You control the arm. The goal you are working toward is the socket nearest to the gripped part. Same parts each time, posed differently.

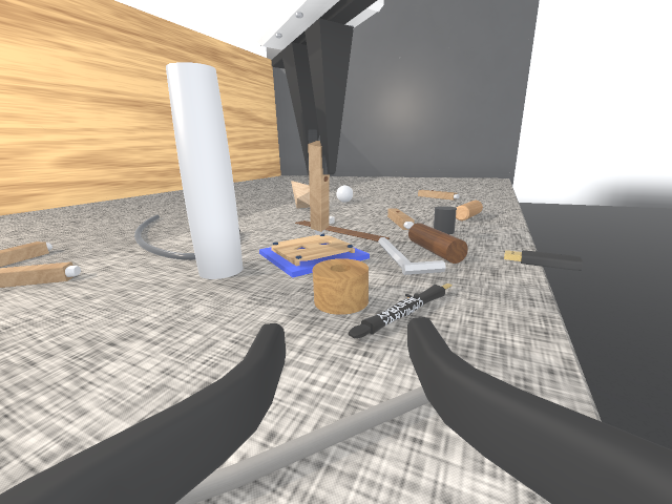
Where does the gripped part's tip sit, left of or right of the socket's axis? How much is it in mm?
Left, 4.4 mm

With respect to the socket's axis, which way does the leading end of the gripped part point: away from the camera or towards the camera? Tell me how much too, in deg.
Away, 16.7 degrees

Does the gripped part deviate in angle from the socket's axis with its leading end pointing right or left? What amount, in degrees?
Left, 1.8 degrees
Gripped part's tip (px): (319, 232)
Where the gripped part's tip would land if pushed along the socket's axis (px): (320, 242)
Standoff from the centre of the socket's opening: 9.2 mm

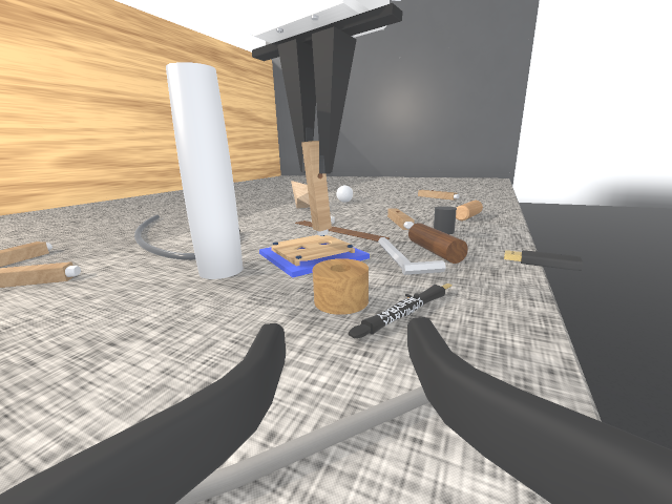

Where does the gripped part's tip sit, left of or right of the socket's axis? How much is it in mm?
Left, 1.9 mm

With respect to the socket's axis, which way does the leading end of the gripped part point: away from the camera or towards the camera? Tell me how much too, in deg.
Away, 4.8 degrees

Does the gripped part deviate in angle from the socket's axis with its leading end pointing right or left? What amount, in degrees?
Right, 4.1 degrees
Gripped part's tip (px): (322, 234)
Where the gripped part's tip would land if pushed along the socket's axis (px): (323, 243)
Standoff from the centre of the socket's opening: 8.3 mm
